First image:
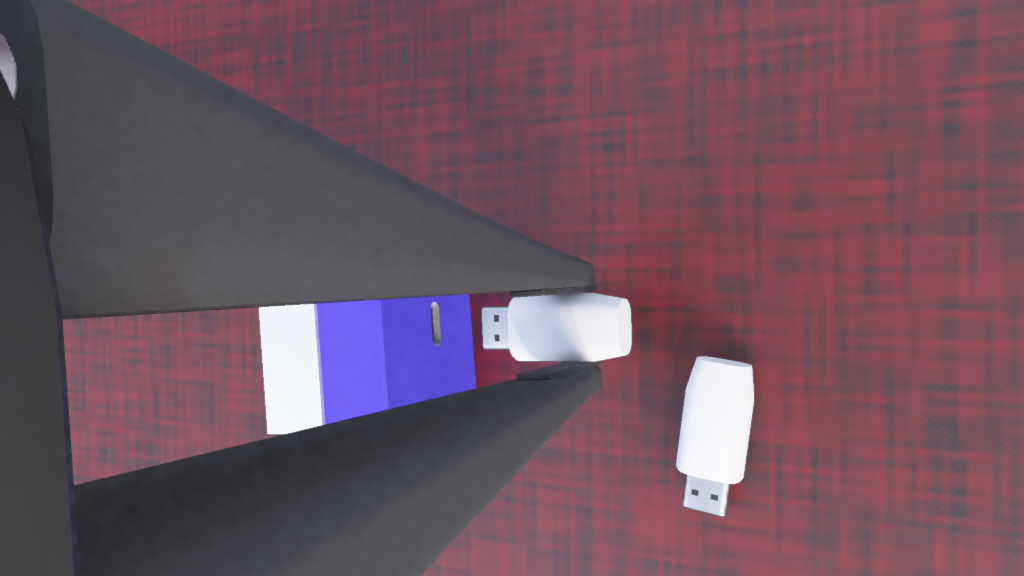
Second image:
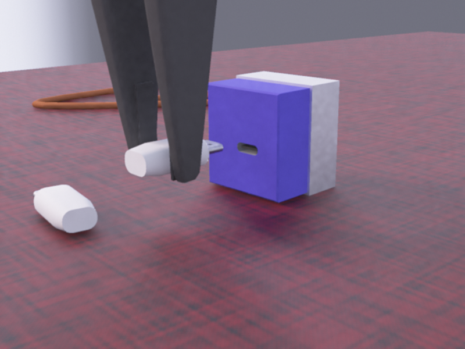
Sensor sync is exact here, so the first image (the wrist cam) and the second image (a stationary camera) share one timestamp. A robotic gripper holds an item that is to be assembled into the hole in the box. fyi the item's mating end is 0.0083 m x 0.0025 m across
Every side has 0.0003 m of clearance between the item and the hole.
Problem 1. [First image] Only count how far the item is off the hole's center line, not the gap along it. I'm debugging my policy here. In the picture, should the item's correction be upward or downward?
Upward

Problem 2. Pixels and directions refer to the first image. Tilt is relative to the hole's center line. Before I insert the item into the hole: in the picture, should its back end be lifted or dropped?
Lifted

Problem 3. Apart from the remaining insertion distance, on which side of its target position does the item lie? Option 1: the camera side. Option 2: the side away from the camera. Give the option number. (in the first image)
1
